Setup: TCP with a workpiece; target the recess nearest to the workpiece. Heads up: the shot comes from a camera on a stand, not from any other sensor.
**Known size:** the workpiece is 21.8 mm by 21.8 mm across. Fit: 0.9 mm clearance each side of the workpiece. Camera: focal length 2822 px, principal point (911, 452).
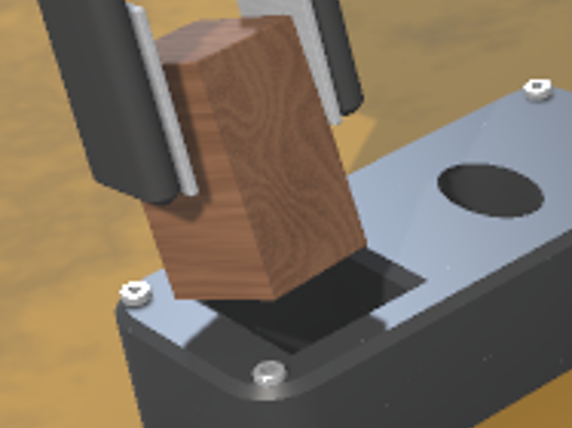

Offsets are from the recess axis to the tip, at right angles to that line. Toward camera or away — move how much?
4 mm away from the camera.
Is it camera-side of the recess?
Yes.
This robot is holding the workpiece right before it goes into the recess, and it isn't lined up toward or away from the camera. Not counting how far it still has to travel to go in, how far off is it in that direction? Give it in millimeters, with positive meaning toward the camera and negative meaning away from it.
+4 mm
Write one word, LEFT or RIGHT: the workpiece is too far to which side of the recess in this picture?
LEFT
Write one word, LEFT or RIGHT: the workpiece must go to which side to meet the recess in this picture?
RIGHT
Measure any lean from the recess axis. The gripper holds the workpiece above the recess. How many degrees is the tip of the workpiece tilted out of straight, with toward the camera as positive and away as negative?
+15°
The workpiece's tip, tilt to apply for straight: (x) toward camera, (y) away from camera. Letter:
y
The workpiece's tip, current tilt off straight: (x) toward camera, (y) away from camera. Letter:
x
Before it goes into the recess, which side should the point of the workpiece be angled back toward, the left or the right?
It should be angled back toward the left.
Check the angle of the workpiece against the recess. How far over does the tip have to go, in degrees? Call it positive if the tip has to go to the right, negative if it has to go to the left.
-7°
